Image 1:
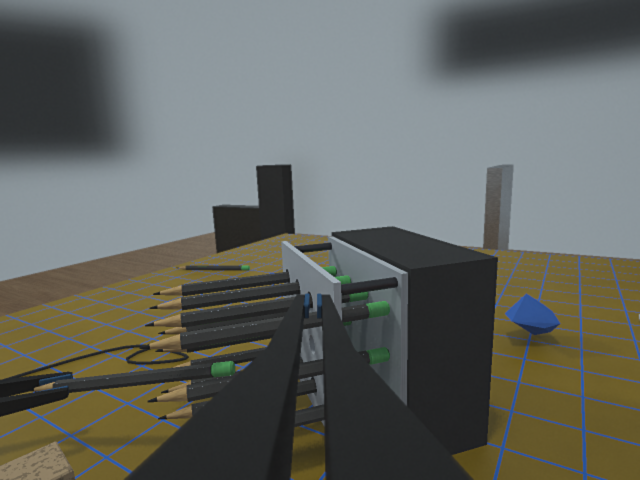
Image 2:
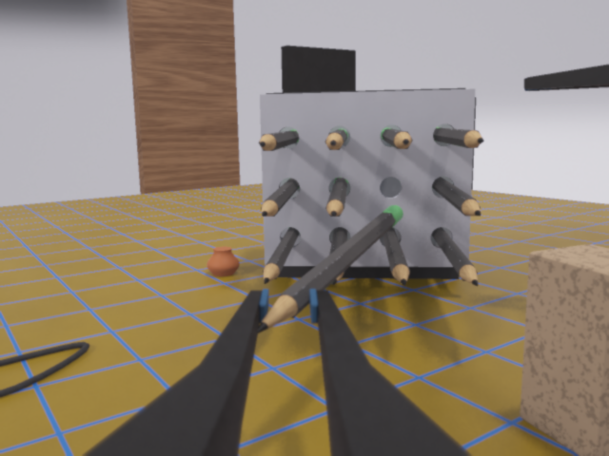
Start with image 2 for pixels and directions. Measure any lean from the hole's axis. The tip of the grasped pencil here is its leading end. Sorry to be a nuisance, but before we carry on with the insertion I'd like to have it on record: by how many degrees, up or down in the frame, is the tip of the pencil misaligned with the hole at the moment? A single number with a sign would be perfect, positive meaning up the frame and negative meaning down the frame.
+6°
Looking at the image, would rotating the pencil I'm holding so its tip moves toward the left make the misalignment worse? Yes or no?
No
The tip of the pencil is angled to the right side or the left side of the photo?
It is angled to the right side.
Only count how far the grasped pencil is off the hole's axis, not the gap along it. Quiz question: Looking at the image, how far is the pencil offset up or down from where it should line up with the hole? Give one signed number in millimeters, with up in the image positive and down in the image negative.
-6 mm
